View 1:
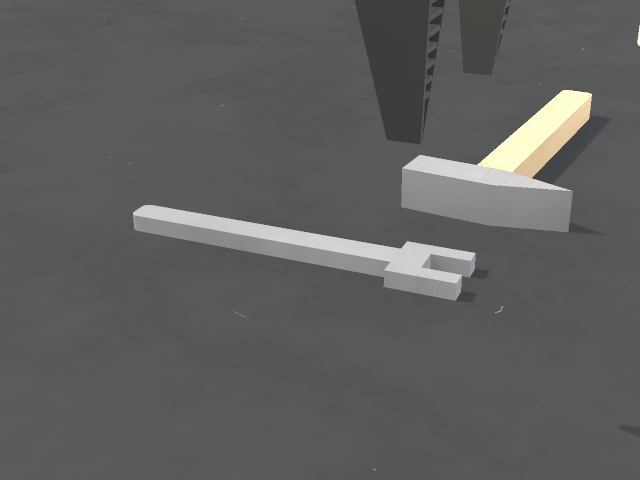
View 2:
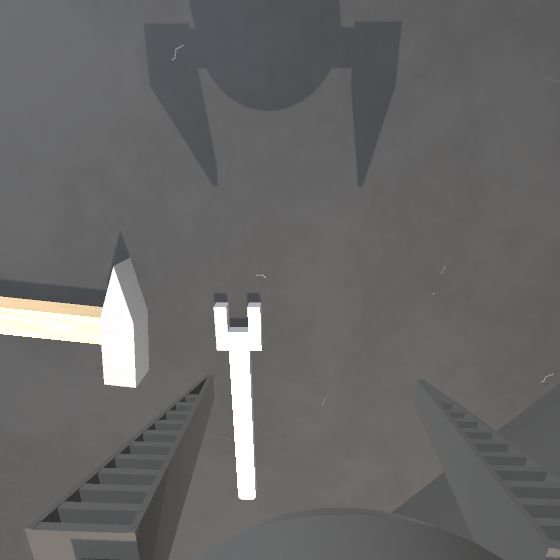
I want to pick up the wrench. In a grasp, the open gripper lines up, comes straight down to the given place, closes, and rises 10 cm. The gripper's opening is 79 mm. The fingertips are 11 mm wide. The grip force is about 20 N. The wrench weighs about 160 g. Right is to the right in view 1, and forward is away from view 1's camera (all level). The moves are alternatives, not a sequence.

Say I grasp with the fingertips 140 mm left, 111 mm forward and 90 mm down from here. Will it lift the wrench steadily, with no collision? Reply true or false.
false

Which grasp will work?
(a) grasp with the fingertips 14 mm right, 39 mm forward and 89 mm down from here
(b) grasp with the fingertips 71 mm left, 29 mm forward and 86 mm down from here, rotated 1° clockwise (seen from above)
(a)

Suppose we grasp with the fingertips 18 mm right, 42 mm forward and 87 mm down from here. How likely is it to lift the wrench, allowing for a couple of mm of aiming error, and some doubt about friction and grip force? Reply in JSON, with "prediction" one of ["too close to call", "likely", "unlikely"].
{"prediction": "too close to call"}

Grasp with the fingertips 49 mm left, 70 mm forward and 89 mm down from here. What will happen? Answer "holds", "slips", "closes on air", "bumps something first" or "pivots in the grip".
holds

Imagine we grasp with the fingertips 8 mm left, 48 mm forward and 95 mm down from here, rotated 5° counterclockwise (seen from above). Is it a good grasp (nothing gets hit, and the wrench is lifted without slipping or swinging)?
No
